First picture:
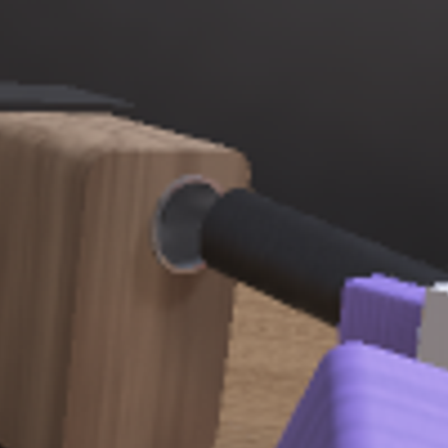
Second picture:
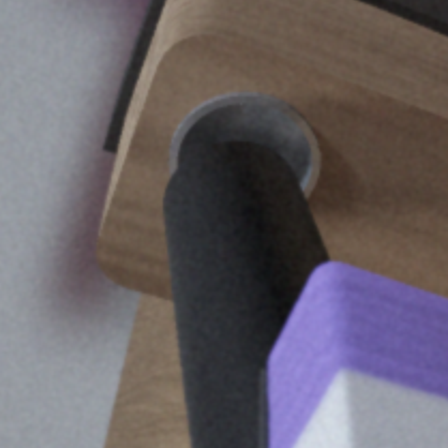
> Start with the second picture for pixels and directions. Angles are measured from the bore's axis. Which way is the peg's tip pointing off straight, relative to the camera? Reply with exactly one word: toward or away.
away
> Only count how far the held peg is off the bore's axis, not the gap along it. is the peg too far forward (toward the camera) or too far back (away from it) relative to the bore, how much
too far forward, 1 mm
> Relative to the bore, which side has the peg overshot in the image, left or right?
Left
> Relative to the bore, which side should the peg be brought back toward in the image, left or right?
Right
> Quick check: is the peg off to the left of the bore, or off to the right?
It's off to the left.
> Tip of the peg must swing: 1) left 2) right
2
